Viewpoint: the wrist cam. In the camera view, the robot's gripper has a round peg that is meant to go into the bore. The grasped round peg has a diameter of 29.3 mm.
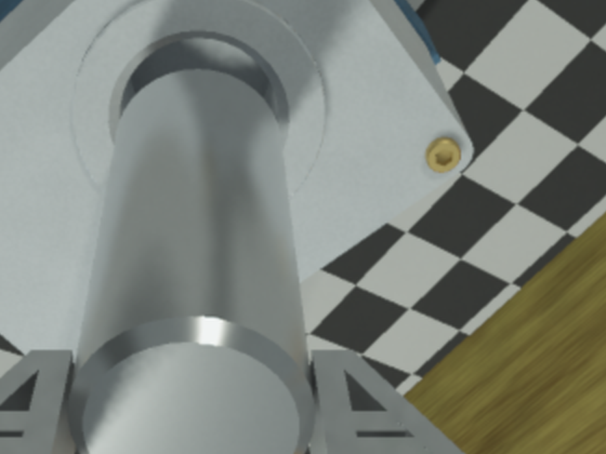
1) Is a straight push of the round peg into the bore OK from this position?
Yes. It's lined up and straight, so guide it straight in.
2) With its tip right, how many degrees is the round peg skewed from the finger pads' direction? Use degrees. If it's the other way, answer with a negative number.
0.1
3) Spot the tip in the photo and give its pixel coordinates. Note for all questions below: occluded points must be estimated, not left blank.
[198, 147]
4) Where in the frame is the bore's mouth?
[198, 122]
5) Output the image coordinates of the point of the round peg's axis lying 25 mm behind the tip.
[196, 214]
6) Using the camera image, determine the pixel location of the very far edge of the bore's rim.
[197, 195]
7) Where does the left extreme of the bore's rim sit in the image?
[119, 119]
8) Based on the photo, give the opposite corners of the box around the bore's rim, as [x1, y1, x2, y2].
[119, 42, 278, 195]
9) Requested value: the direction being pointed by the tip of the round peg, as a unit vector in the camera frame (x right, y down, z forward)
[0.00, -0.63, 0.78]
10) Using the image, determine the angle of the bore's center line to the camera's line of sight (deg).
23.0°
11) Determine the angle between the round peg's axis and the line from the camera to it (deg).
24.3°
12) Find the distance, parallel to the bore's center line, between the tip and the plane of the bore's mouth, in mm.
10.8 mm
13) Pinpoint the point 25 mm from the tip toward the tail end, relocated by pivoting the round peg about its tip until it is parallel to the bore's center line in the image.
[196, 214]
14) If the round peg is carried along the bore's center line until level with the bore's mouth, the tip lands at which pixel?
[199, 122]
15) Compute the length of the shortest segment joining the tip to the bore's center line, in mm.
0.1 mm
